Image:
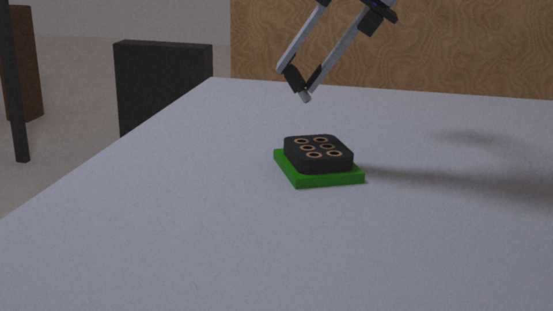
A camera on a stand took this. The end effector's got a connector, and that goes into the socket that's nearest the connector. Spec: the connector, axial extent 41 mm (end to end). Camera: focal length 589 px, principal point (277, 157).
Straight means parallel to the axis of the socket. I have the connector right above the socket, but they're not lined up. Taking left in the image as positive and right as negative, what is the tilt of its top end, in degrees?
33°
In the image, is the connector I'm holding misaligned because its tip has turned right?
Yes
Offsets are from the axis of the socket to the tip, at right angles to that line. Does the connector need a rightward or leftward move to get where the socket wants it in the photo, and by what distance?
Leftward, 5.2 mm
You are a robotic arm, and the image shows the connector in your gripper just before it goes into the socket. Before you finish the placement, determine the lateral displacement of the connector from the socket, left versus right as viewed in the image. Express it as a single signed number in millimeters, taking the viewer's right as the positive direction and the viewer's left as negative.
+5.2 mm
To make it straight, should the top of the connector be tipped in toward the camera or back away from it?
It should be tipped 10 degrees in toward the camera.
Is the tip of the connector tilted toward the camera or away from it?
toward
